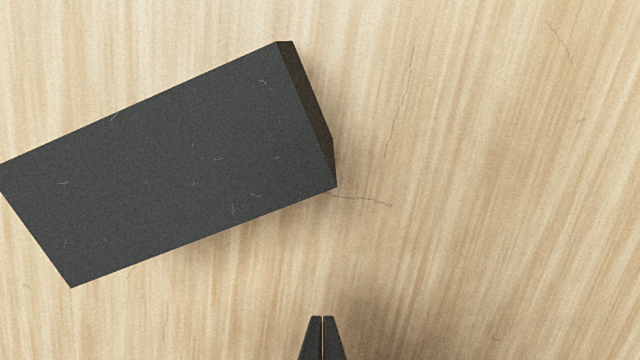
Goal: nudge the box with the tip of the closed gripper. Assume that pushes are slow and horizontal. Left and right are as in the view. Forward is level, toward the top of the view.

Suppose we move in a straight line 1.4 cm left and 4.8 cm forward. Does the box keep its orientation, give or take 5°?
No

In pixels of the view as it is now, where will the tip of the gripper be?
(263, 151)

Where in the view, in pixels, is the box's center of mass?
(193, 151)
